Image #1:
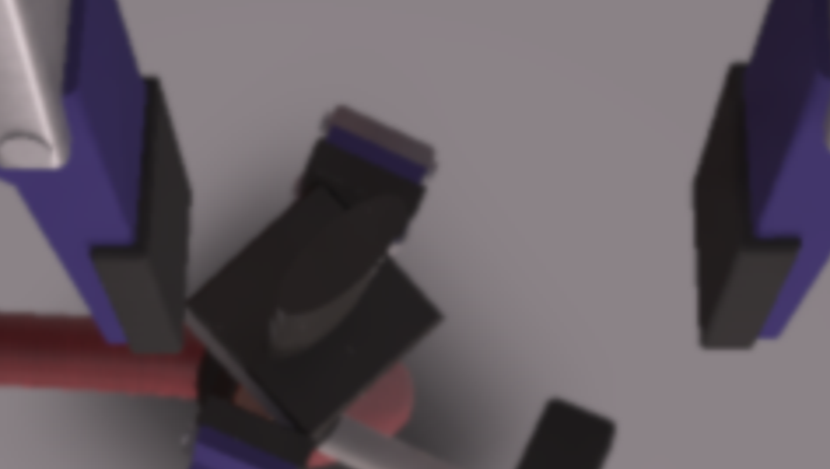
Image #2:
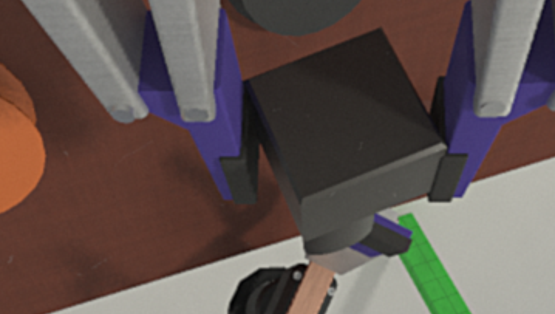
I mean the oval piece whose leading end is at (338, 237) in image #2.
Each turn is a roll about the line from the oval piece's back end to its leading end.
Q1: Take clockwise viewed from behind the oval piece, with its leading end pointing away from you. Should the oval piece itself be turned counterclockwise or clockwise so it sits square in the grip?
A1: Clockwise
